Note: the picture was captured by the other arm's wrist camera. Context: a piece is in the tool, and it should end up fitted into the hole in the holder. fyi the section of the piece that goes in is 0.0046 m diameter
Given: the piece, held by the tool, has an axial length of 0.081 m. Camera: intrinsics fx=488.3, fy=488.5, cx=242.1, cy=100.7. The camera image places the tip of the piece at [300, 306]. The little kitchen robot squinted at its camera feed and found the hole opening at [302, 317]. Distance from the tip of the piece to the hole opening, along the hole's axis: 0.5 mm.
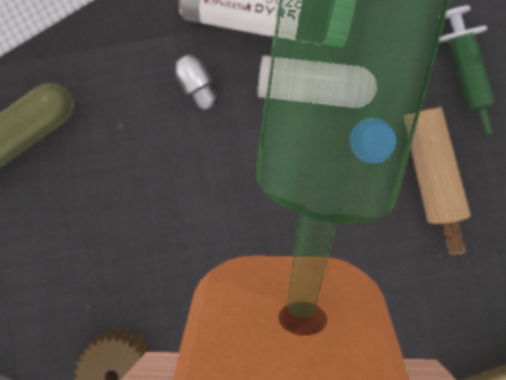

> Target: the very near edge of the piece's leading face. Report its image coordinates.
[300, 317]
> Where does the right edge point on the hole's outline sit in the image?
[327, 319]
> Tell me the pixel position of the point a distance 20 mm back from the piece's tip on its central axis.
[327, 171]
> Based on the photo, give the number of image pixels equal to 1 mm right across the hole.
8.1
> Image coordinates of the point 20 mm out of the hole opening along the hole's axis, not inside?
[303, 169]
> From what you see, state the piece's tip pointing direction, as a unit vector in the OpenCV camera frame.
[-0.10, 0.92, 0.39]
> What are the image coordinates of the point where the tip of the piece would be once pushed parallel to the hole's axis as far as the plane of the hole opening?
[300, 309]
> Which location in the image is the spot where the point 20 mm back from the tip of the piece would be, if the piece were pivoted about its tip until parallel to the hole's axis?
[300, 160]
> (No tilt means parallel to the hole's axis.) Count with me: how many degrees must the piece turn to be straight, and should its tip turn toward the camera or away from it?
6 degrees, toward the camera.
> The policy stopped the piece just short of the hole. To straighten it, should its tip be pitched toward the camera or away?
Its tip should be pitched toward the camera.
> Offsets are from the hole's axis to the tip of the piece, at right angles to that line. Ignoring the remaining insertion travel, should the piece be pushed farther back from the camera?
No.
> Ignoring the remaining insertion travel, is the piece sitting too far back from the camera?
Yes.
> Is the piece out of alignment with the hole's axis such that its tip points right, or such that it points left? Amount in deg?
8° left
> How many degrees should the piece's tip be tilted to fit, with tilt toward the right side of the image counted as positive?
8°
